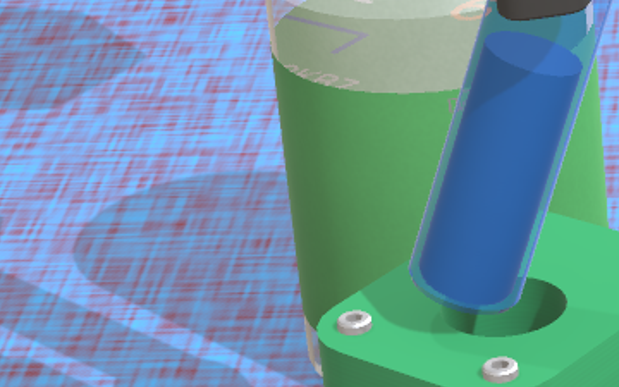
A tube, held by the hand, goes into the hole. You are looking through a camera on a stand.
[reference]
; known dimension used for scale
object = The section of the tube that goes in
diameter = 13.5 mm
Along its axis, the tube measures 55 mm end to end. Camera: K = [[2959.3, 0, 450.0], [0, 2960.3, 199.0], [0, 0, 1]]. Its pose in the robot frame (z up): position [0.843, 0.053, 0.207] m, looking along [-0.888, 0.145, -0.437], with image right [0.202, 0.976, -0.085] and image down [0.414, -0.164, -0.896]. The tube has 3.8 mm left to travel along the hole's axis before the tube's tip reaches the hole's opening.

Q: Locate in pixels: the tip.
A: (462, 288)
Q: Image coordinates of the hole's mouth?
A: (503, 306)
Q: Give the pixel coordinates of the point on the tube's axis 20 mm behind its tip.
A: (508, 135)
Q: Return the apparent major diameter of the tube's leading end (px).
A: 104
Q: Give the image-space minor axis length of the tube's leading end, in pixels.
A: 44
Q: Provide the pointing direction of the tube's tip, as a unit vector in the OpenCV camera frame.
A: [-0.26, 0.88, 0.40]
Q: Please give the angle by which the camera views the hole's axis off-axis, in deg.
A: 62
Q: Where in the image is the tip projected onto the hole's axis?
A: (501, 277)
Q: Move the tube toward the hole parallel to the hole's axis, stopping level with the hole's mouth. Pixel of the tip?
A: (464, 317)
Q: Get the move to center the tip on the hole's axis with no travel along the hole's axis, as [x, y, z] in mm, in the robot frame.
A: [-1.1, 4.9, 0.0]
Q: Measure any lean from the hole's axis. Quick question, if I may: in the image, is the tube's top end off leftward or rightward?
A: It is off 20° rightward.
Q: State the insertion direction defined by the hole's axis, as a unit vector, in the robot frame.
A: [0.00, 0.00, -1.00]
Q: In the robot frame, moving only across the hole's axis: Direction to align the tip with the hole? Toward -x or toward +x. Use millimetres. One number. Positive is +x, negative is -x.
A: -1.1
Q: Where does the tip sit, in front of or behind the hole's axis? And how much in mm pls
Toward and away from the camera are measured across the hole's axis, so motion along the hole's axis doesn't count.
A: 1.9 mm in front
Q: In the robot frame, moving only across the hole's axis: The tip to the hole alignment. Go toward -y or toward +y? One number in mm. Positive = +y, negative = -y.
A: 4.9
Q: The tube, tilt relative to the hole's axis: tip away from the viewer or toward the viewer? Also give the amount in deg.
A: 1° toward
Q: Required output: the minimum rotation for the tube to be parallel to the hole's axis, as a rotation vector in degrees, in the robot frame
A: [20, -3, 0]
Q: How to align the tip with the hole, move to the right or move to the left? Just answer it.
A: right
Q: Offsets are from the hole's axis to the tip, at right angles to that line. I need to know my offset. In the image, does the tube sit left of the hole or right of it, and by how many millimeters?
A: Left of it, 4.6 mm
